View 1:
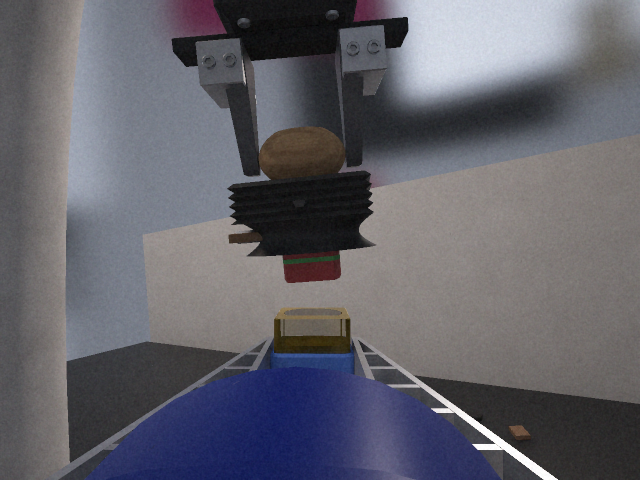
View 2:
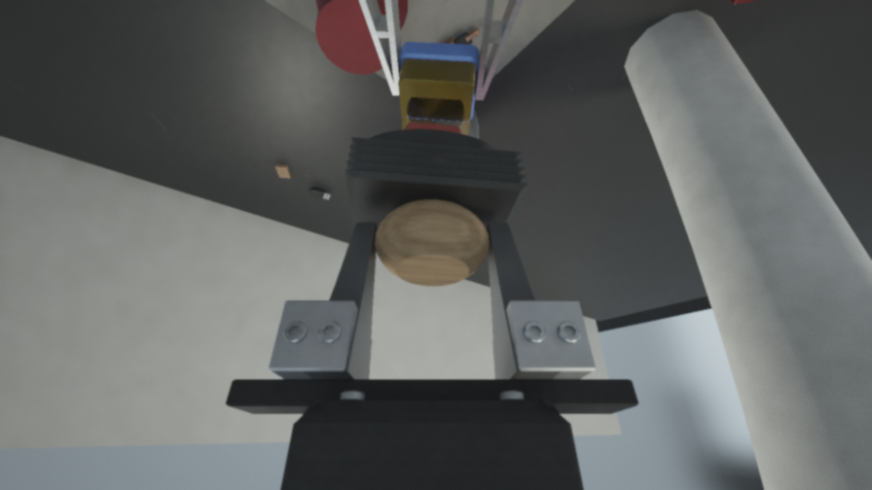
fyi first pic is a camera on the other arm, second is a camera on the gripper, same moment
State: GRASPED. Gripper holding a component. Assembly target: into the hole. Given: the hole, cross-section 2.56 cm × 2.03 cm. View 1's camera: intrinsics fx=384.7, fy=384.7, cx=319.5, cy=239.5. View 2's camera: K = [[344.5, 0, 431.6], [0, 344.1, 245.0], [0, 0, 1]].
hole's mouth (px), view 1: (312, 312)
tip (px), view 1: (313, 278)
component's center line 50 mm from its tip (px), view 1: (302, 165)
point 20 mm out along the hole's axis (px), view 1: (312, 267)
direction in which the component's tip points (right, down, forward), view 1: [0.09, 0.99, 0.05]
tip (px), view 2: (432, 137)
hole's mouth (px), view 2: (435, 112)
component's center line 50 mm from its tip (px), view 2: (432, 235)
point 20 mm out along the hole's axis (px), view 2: (431, 146)
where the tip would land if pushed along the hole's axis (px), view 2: (435, 113)
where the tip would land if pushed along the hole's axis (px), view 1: (313, 312)

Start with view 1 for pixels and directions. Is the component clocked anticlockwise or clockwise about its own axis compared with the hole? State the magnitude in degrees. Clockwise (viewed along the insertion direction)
clockwise, 6 degrees

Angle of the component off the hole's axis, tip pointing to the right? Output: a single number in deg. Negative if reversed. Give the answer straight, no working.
5

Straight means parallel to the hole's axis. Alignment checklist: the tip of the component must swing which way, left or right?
left

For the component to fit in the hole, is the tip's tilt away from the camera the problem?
Yes

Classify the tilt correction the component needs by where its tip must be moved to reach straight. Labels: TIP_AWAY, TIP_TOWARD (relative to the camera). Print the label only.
TIP_TOWARD
